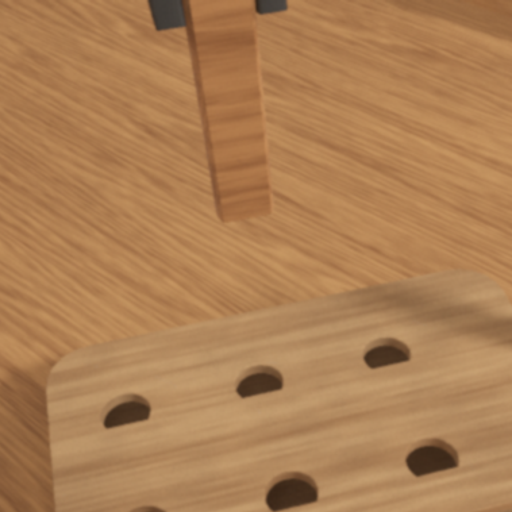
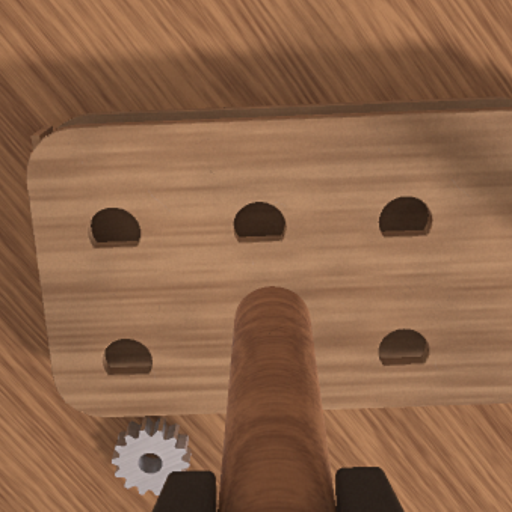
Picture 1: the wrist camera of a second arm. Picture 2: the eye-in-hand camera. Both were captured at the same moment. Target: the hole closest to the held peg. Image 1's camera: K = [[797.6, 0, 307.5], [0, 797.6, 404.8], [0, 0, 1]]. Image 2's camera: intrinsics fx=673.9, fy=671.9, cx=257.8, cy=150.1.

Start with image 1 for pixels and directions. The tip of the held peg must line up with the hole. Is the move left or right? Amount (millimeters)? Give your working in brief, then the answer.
Leading end at [244, 209], hole at [258, 382]
Gap along the axis ≈ 79.5 mm
Pushed straight in, it lands at [263, 369]
Its miss has a component of 6.8 px right
Scale that way ≈ 2.51 px/mm
Offset = 6.8 / 2.51 = 2.7 mm
Answer: 2.7 mm left
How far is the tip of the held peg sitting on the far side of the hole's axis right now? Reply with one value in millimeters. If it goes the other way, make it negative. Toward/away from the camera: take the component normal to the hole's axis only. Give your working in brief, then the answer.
Image 1: leading end at [244, 209], hole at [258, 382]
Image 2: leading end at [272, 319], hole at [259, 227]
Let g be the gap along the axis, d the offset away from image 1's camera, and s the offset to the right in image 1
s ≈ 2.7 mm
In image 1 it looks 55.8 mm out along the axis: 0.64 g + 0.77 d - 0.01 s = 55.8
In image 2 it looks 22.7 mm out along the axis: 0.36 g - 0.93 d + 0.08 s = 22.7
Solving: g = 79.4 mm, d = 6.5 mm
Answer: 6.5
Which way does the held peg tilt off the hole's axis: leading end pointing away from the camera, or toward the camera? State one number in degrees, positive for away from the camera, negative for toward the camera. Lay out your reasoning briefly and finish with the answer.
If it were straight, the held peg would be seen about 52° from end-on
It's seen about 52° from end-on
Its rear end leans 52 - 52 = 0°
Answer: 0
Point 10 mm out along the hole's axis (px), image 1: [256, 366]
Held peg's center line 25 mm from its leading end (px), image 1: [236, 142]
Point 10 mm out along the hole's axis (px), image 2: [259, 237]
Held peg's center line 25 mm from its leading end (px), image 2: [273, 378]
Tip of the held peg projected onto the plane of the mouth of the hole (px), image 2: [268, 211]
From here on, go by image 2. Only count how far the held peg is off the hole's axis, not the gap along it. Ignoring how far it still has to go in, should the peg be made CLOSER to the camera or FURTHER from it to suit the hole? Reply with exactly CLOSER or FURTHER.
FURTHER
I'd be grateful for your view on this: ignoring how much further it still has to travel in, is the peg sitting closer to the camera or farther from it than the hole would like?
closer
